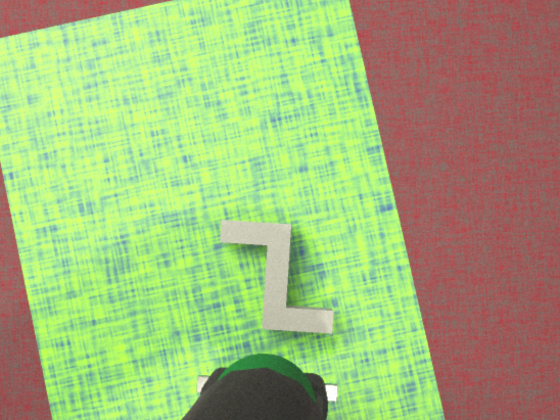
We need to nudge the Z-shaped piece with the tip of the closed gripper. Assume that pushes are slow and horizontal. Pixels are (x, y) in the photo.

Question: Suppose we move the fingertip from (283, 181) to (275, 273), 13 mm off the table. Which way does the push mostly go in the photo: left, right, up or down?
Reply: down

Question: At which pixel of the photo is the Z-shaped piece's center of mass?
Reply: (277, 275)

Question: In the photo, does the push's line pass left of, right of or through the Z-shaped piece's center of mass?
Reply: Through it

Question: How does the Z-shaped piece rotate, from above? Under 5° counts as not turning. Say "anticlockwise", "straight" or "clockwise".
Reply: straight
